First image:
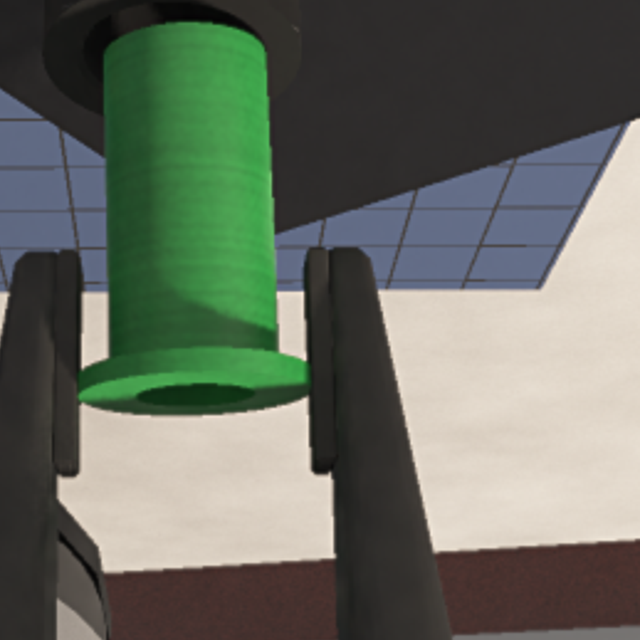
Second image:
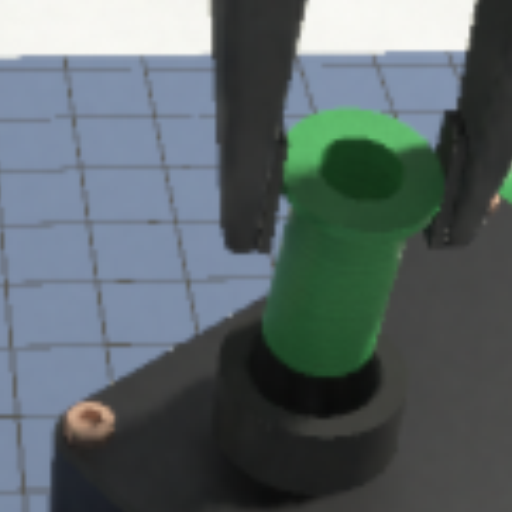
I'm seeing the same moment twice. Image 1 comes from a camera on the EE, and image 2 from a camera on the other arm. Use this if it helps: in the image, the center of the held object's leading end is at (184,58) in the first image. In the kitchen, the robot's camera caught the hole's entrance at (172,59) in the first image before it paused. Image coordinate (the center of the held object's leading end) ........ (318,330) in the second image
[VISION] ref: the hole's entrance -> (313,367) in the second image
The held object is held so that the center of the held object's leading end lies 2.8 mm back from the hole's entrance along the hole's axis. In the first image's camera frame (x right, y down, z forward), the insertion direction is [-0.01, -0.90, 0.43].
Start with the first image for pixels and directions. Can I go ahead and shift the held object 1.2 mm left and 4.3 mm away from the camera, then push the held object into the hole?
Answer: Not yet. Swing the held object's back end 10° toward the camera, pivoting on its tip. Then make that move, and slide it straight in.
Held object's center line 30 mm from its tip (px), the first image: (194,366)
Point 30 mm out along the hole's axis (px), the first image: (173,339)
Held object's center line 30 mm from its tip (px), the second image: (358,182)
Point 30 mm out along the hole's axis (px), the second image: (339,192)
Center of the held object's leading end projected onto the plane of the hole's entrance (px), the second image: (316,345)
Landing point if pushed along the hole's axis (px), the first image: (184,34)

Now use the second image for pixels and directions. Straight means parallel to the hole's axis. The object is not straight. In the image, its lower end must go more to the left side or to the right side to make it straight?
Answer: right

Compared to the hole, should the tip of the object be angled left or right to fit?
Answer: Right.
